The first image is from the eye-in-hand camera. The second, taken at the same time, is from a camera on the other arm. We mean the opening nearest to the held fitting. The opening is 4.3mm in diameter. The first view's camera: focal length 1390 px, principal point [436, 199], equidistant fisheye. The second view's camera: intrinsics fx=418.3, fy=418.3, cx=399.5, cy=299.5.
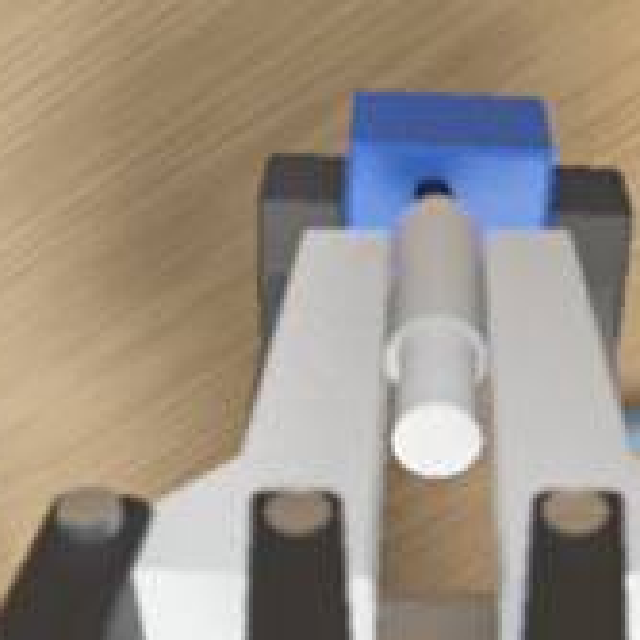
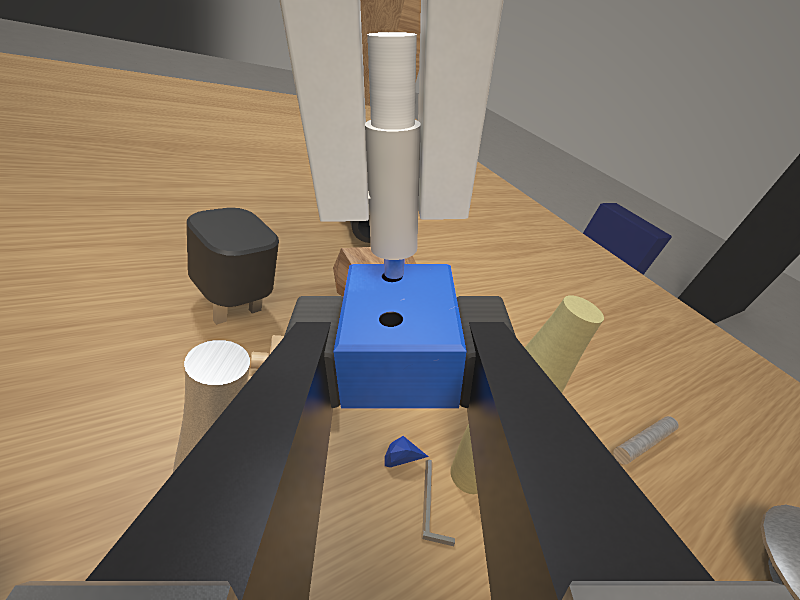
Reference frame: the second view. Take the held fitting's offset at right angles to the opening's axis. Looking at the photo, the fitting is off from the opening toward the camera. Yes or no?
Yes
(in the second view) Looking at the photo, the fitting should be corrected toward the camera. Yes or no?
No
